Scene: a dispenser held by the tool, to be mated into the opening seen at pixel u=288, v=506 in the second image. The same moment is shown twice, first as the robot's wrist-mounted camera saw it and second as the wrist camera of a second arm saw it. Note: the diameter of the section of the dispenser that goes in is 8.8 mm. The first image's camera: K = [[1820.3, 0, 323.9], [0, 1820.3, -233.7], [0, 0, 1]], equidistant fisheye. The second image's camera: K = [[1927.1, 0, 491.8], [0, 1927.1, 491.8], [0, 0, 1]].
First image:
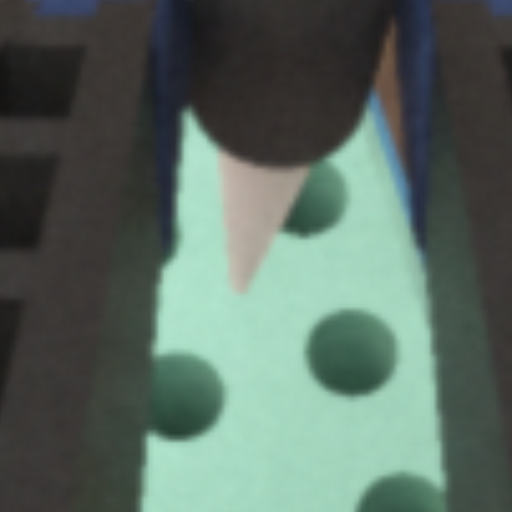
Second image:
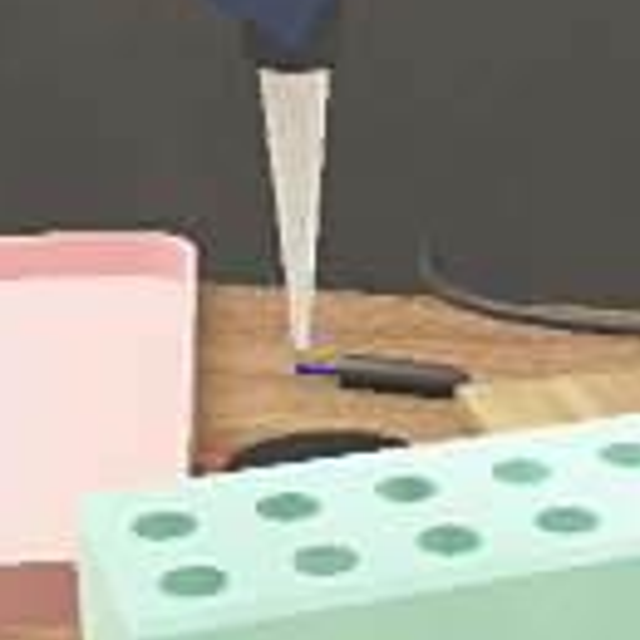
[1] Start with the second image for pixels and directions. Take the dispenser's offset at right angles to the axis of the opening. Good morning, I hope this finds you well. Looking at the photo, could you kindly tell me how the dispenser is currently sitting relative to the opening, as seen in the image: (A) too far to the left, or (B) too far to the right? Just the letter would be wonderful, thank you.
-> B
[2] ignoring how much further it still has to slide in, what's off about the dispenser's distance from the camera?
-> it's too close
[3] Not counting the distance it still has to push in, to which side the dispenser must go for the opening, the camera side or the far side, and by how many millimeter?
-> To the far side, 6.3 mm.
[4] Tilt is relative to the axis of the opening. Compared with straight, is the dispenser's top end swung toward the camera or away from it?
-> The top end is swung toward the camera.
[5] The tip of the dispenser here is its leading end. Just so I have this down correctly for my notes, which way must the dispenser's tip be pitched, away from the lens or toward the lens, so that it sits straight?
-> Toward
